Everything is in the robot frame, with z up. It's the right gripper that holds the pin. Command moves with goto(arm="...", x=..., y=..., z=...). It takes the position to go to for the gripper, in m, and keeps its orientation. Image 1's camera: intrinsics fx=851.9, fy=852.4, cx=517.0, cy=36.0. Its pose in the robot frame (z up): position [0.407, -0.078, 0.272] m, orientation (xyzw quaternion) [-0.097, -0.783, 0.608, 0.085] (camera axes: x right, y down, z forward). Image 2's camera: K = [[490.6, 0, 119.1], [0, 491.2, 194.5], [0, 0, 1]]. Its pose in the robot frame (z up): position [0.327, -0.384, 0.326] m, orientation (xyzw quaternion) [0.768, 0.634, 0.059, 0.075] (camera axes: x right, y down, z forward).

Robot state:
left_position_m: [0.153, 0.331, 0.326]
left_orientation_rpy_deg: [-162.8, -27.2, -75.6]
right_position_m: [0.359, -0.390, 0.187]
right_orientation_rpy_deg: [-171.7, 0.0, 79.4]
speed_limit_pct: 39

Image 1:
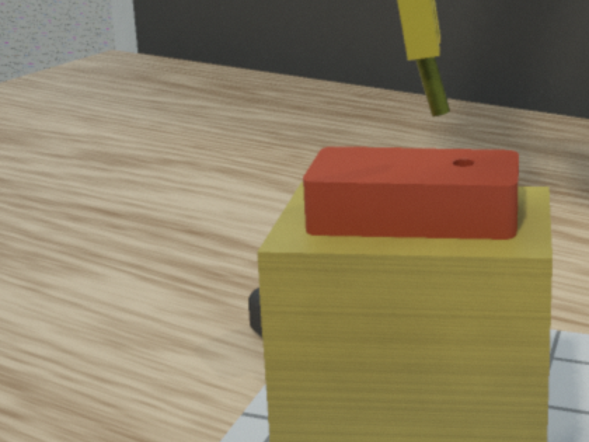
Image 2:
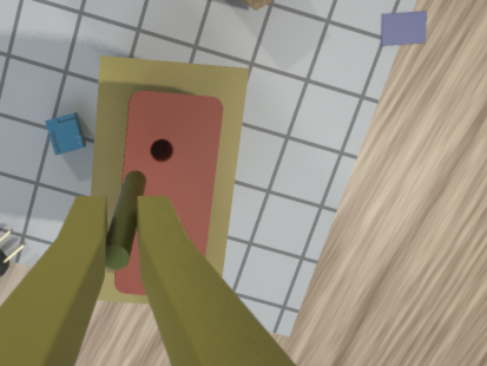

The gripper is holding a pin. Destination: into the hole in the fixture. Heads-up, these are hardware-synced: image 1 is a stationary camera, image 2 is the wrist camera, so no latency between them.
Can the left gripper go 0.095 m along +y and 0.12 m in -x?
goto(arm="left", x=0.033, y=0.426, z=0.326)

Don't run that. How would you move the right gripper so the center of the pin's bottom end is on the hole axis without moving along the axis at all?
goto(arm="right", x=0.353, y=-0.379, z=0.187)
